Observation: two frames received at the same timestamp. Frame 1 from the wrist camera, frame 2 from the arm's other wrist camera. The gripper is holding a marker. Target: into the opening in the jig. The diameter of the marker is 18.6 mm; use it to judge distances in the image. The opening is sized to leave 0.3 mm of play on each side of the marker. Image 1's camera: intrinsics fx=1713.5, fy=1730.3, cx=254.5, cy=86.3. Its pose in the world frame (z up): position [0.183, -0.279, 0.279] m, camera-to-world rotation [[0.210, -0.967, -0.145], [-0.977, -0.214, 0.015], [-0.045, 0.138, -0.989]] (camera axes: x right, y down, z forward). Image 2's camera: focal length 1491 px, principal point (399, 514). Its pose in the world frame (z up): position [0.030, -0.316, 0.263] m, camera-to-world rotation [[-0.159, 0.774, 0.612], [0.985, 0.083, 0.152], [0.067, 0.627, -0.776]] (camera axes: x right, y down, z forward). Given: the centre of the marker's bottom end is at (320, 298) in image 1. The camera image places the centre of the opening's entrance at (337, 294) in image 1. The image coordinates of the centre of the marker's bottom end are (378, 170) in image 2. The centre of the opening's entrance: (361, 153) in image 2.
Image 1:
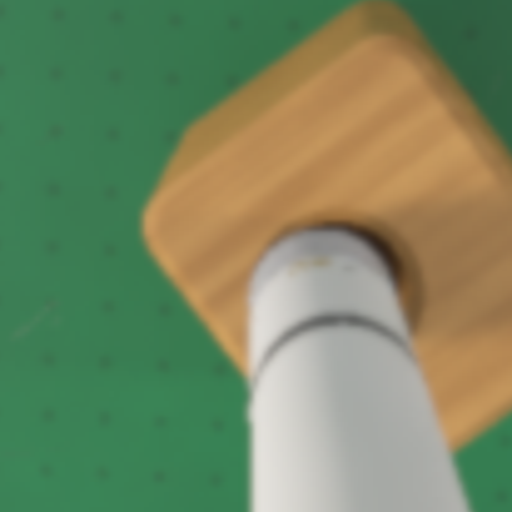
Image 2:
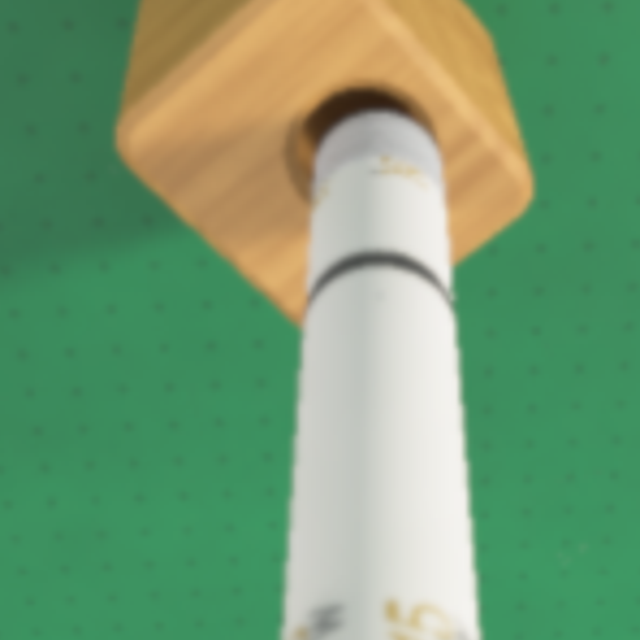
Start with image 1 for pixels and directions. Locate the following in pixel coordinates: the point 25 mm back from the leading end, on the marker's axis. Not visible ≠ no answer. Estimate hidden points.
(330, 355)
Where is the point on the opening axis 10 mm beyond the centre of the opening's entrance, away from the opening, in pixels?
(337, 315)
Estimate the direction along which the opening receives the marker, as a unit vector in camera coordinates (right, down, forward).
[0.05, -0.14, 0.99]
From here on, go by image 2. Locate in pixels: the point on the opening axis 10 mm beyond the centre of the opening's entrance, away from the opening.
(364, 184)
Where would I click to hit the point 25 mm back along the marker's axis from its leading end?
(378, 254)
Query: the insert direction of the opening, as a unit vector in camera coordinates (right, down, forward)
[-0.07, -0.63, 0.78]
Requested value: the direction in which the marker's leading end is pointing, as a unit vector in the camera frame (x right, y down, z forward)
[-0.01, -0.63, 0.78]
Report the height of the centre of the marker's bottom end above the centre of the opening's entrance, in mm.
4.6
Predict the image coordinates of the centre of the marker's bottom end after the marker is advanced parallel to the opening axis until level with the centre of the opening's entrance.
(376, 156)
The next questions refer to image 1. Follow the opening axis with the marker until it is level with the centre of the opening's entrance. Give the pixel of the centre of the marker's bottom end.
(321, 289)
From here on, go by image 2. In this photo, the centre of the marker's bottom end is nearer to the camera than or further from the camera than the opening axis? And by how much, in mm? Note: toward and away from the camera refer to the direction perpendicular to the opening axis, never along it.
0.8 mm further
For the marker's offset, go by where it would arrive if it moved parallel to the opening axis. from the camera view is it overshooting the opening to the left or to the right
to the right
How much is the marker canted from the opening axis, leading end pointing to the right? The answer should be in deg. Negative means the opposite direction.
3
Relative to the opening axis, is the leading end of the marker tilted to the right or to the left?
right
